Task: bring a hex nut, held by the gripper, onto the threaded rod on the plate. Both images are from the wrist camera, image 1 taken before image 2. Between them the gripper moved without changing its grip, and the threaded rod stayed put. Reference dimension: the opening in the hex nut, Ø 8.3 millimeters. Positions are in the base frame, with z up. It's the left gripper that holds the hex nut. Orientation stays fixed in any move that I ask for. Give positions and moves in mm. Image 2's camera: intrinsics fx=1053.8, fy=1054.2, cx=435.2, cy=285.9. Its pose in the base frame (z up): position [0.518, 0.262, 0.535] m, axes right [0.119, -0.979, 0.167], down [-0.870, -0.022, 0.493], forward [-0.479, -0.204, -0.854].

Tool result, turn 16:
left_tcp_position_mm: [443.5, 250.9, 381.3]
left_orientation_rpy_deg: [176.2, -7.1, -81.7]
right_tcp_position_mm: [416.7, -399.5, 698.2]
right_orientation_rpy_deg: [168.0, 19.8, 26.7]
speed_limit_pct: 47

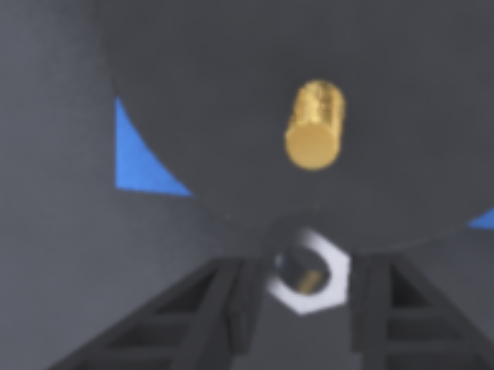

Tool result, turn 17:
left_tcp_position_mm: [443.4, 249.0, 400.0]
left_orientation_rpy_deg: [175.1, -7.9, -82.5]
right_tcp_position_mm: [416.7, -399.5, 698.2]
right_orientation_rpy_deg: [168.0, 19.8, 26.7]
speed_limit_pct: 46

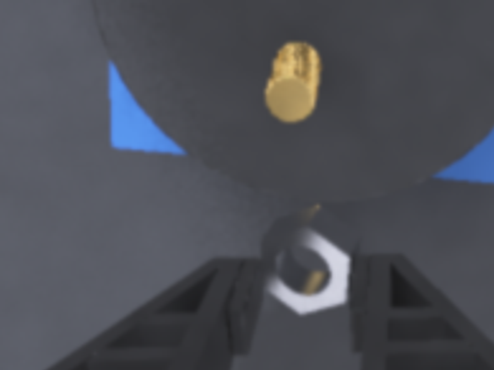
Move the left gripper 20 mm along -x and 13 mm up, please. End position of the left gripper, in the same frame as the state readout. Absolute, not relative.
[423.4, 249.0, 413.0]
